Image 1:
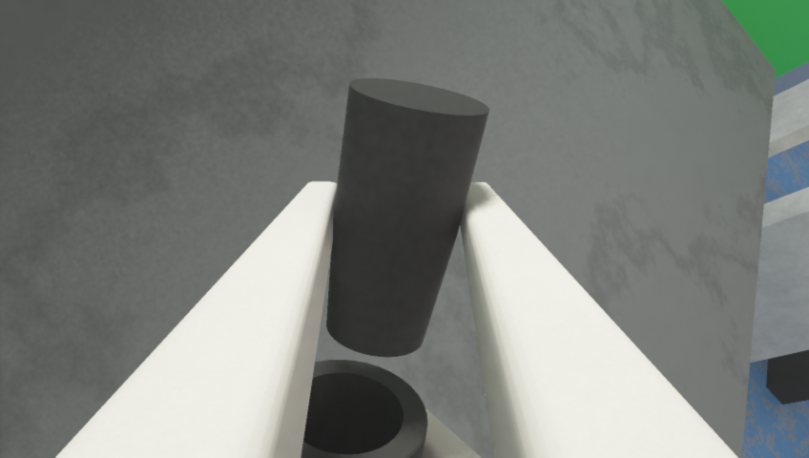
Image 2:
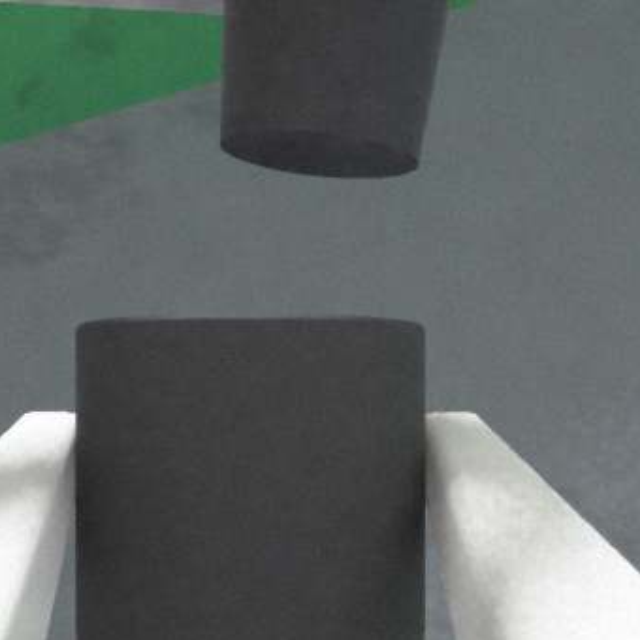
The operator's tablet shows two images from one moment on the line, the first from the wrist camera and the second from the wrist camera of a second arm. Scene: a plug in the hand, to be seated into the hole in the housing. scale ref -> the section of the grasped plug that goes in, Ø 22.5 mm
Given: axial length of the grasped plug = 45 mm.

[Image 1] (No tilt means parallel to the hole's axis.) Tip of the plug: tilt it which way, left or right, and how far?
3° to the right
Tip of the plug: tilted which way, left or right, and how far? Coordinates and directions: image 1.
3° to the left
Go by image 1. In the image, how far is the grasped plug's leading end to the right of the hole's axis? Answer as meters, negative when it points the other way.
0.004
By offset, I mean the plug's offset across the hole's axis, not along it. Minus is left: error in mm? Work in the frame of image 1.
4 mm
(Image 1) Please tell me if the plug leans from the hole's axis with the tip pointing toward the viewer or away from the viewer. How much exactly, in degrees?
6° toward
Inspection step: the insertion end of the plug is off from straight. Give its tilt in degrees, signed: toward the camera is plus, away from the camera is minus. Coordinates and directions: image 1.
6°
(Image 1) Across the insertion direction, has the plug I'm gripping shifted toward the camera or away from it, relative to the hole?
It has shifted away from the camera.
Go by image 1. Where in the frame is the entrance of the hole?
(345, 410)
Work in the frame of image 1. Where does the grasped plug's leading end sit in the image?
(375, 330)
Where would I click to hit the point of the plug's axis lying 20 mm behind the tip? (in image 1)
(393, 233)
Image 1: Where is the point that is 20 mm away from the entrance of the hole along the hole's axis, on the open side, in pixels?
(354, 325)
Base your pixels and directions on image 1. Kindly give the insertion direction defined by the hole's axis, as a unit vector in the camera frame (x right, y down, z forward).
[-0.12, 0.88, 0.45]
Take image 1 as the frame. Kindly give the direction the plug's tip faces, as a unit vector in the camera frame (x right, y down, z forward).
[-0.18, 0.92, 0.36]
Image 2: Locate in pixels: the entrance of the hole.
(250, 326)
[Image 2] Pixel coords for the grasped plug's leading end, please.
(318, 155)
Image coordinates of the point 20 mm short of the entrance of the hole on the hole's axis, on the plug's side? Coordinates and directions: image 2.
(250, 111)
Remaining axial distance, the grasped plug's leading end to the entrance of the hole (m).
0.016 m
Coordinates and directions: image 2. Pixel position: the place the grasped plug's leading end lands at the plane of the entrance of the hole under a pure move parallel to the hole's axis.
(318, 327)
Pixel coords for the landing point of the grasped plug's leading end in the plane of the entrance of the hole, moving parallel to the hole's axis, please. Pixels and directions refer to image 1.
(366, 395)
